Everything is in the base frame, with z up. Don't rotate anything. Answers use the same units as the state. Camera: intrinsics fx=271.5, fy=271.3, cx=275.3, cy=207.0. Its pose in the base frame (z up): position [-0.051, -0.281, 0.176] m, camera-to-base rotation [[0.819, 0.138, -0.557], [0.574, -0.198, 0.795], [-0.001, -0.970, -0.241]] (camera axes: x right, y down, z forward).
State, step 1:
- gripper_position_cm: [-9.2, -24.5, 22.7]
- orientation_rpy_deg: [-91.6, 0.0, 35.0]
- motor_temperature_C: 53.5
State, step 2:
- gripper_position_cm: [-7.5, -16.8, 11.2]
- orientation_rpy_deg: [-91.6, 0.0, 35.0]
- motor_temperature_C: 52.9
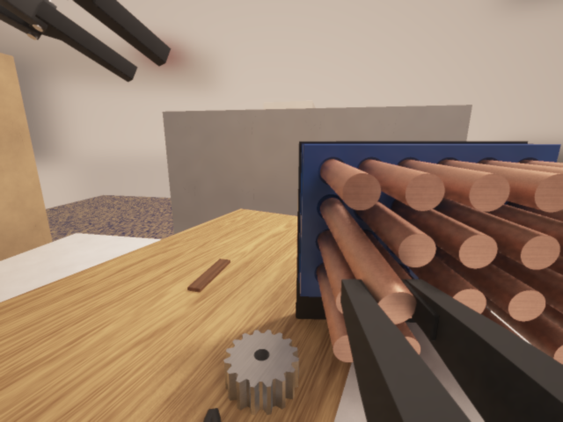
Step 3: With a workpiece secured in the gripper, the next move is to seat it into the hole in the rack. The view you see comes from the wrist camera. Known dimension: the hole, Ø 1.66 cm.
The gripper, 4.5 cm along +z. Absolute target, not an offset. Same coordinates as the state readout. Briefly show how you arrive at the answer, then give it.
Now at [-7.5, -16.8, 11.2]
Move by [0.0, 0.0, 4.5]
x: -7.5 + 0.0 = -7.5
y: -16.8 + 0.0 = -16.8
z: 11.2 + 4.5 = 15.7
Final answer: [-7.5, -16.8, 15.7]

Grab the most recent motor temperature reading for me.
52.9 C

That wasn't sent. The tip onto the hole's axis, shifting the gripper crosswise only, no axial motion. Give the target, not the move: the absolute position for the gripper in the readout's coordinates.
[-7.5, -16.8, 11.2]

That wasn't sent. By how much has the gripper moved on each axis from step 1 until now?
[1.7, 7.7, -11.5]

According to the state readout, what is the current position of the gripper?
[-7.5, -16.8, 11.2]
